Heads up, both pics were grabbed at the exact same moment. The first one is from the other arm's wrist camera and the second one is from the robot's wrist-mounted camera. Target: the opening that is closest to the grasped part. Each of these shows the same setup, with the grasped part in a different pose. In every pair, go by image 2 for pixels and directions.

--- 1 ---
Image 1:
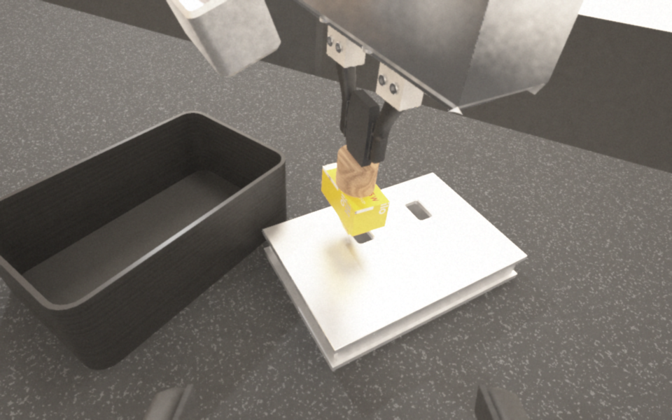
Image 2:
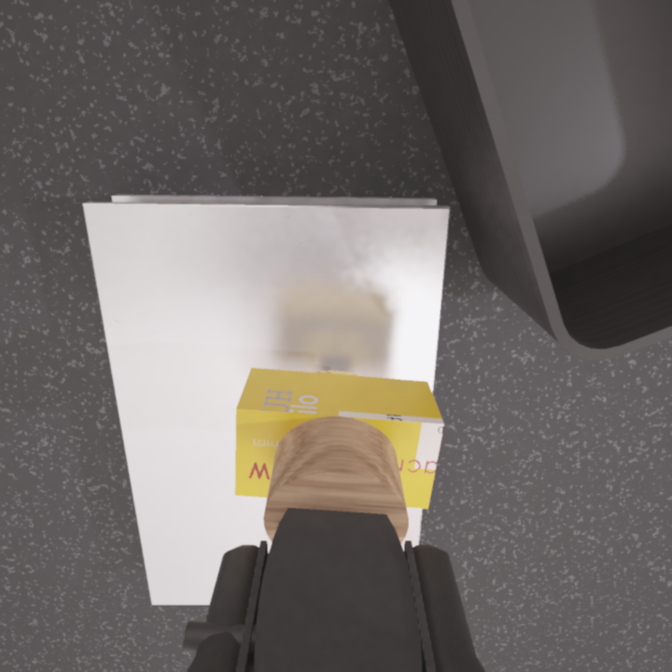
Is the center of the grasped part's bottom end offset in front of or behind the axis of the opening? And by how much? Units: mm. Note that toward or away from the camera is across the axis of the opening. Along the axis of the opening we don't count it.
In front, 8.1 mm
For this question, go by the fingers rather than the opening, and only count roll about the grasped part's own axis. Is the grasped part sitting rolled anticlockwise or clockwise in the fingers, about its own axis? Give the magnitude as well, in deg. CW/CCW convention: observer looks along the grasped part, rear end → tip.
Clockwise, 4.9 degrees
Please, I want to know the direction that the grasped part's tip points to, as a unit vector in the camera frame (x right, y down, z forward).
[0.00, -0.37, 0.93]
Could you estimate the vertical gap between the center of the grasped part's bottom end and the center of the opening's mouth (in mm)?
5.2 mm

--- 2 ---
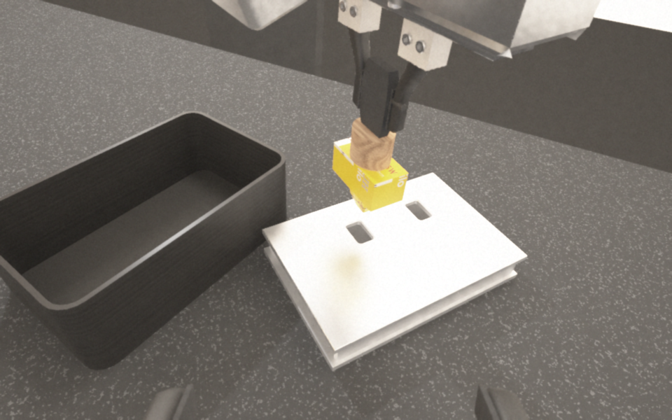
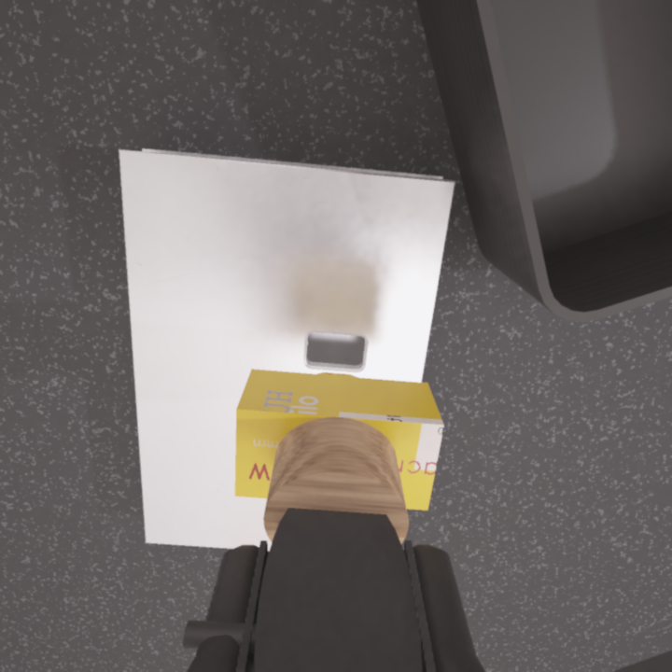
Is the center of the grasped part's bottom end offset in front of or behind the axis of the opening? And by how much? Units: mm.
0.0 mm
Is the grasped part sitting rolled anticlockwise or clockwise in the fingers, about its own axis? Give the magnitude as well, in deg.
Clockwise, 5.0 degrees
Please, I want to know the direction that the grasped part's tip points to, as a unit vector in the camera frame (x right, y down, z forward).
[0.00, -0.36, 0.93]
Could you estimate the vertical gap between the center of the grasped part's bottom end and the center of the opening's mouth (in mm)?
20.6 mm

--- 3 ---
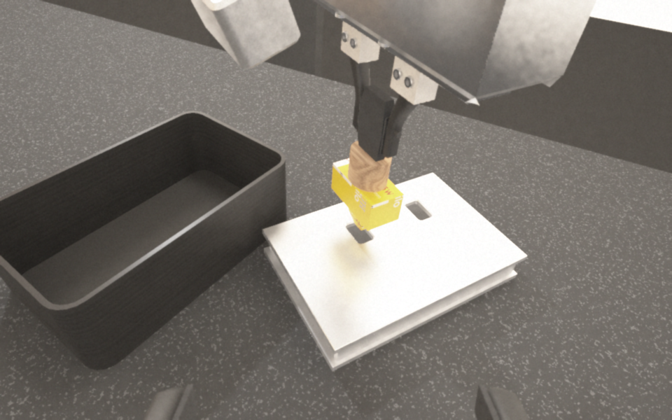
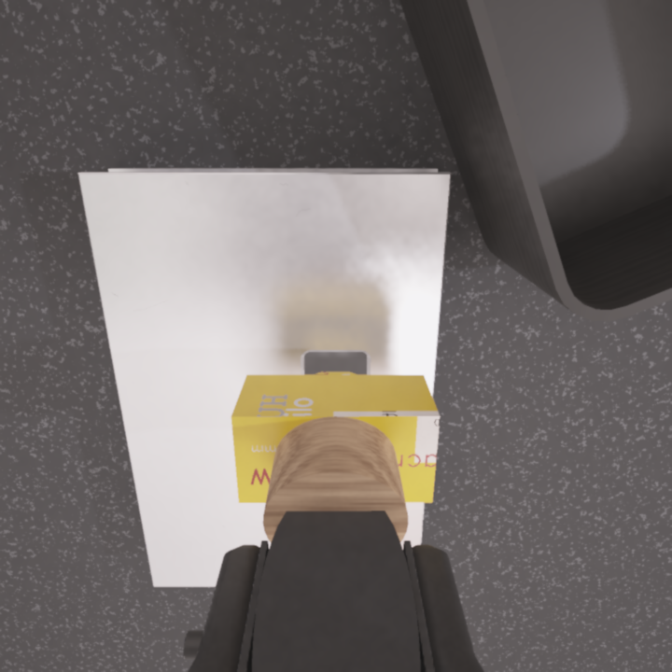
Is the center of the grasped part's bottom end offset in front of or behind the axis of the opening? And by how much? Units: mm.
0.0 mm
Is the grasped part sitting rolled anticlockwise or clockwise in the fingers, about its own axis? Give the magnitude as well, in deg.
0.0 degrees
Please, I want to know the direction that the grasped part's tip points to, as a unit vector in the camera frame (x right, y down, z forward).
[0.00, -0.36, 0.93]
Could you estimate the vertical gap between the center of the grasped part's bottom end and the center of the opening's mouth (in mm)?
6.2 mm

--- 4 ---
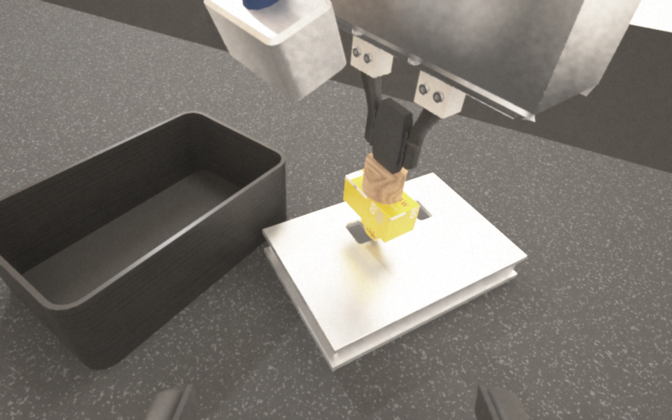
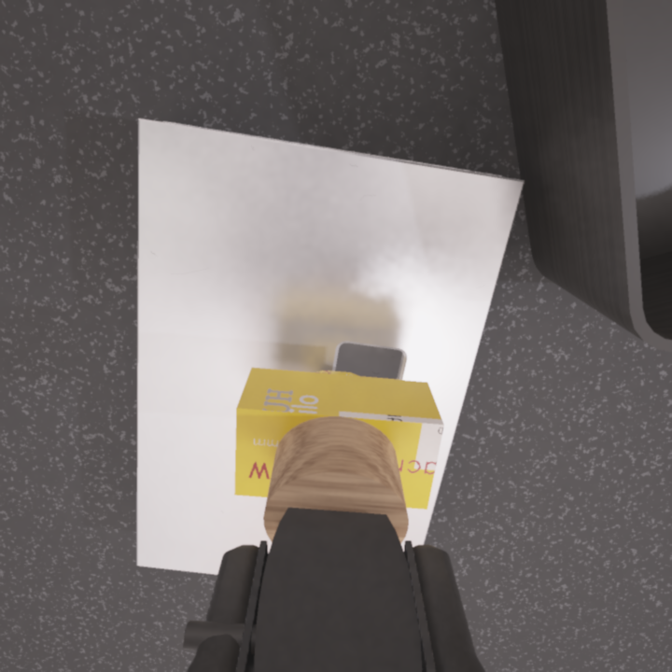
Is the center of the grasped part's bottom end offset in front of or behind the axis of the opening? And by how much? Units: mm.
Behind, 2.4 mm
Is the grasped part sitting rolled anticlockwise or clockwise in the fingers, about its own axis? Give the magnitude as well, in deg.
Clockwise, 5.3 degrees
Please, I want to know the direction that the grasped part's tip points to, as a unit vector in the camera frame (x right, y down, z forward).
[0.00, -0.37, 0.93]
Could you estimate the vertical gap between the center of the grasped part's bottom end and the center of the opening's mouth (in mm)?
2.4 mm

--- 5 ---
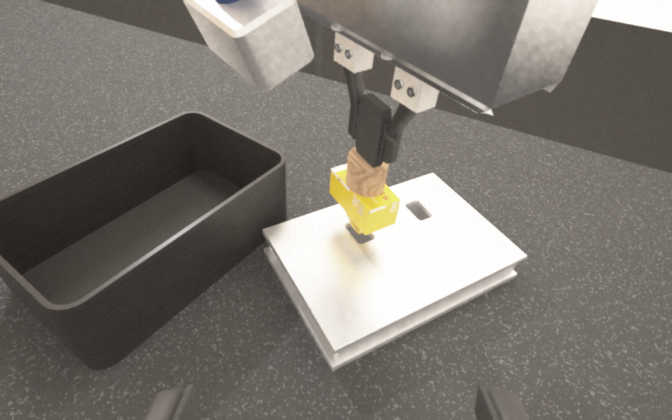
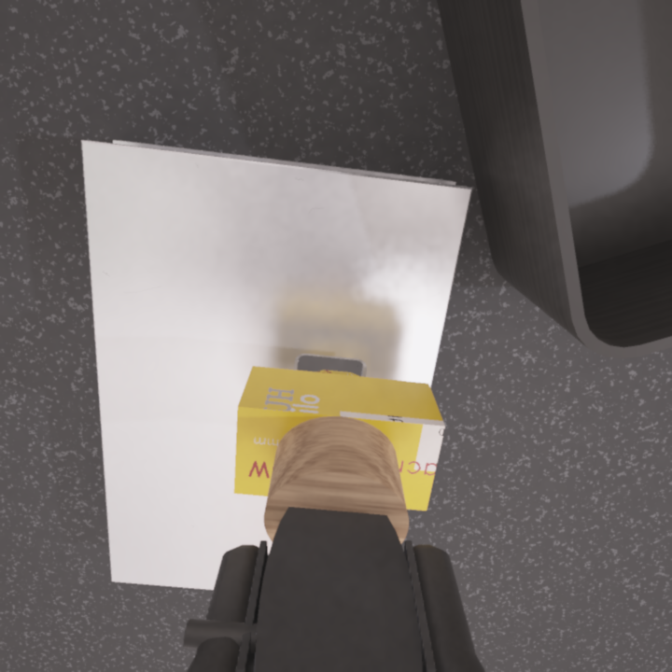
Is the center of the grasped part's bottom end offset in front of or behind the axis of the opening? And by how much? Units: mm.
Behind, 0.2 mm
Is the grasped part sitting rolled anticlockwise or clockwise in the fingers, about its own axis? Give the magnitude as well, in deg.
Clockwise, 6.3 degrees
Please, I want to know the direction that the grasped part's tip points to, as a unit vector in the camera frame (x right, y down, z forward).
[0.00, -0.37, 0.93]
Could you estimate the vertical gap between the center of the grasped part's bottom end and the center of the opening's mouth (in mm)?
0.9 mm

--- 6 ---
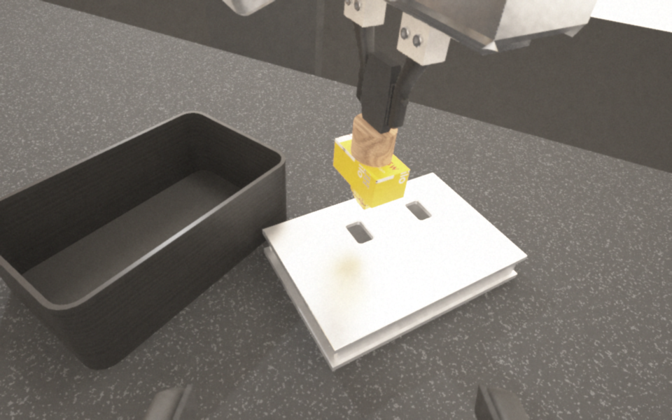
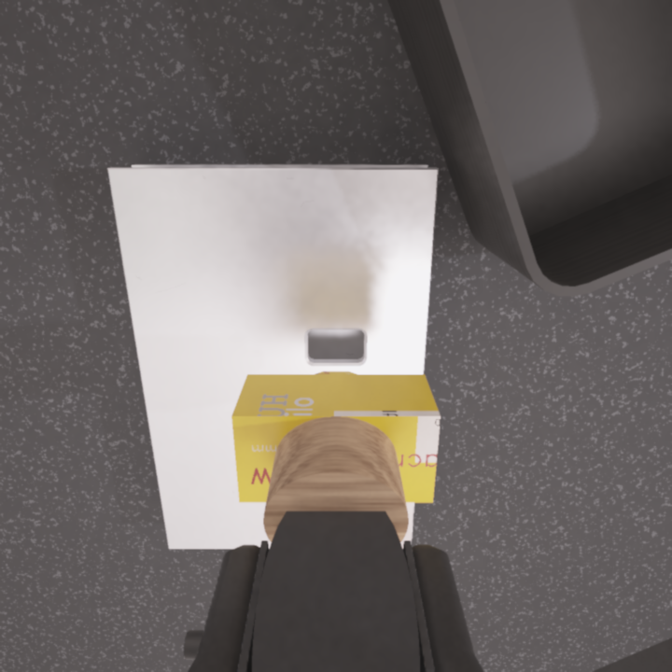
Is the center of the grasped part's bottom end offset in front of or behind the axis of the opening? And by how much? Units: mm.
0.0 mm
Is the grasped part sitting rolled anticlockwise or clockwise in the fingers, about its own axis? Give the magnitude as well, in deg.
0.0 degrees
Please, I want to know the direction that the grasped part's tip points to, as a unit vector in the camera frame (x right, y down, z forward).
[0.00, -0.37, 0.93]
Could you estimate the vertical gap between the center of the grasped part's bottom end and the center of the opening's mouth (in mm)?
23.0 mm
